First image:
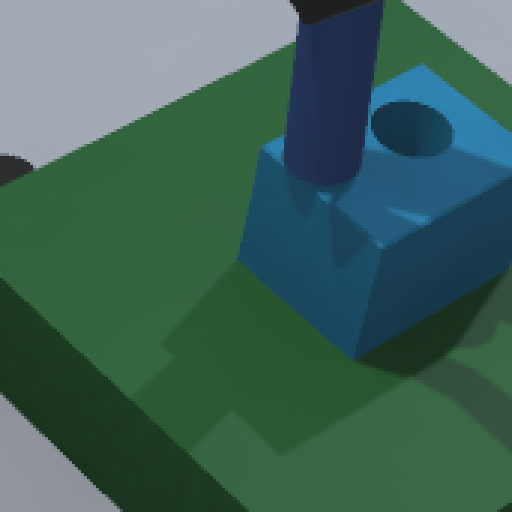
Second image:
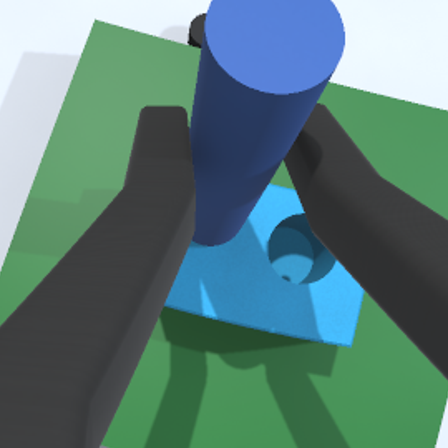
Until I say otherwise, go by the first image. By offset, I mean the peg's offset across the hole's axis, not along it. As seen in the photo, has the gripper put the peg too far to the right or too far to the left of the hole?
It has put it too far to the left.

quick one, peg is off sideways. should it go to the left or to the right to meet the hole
to the right

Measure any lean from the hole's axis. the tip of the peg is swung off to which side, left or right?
right

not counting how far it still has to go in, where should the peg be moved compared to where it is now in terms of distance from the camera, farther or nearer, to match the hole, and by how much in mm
farther, 21.4 mm

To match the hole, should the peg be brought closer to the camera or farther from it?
Farther

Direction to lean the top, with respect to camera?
Toward the camera.

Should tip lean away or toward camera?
away
